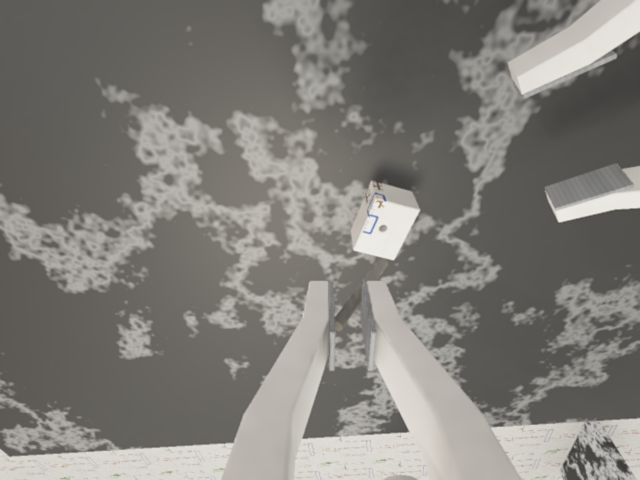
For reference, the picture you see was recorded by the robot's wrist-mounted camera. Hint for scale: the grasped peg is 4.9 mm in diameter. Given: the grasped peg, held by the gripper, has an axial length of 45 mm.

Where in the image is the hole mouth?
(383, 228)
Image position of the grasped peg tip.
(383, 261)
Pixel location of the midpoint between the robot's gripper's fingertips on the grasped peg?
(346, 299)
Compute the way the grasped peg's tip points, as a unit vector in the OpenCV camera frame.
[0.51, -0.49, 0.71]
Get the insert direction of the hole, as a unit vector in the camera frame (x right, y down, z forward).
[0.00, -0.57, 0.82]
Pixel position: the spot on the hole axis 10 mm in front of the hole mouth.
(385, 238)
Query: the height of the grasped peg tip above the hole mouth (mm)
45.9
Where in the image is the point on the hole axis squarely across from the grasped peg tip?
(396, 281)
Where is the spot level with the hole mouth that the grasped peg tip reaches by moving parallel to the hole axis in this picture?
(371, 211)
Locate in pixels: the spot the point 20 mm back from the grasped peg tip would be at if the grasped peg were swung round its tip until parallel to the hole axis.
(389, 291)
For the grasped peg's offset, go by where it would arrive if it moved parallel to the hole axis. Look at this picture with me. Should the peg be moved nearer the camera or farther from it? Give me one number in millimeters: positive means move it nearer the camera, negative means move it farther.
-13.4 mm
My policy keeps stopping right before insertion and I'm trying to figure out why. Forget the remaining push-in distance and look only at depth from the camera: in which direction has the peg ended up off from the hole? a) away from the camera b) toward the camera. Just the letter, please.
b
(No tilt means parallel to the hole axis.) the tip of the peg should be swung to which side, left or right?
left
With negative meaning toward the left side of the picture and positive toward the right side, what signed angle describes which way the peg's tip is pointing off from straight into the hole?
+29°
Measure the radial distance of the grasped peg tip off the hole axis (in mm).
13.9
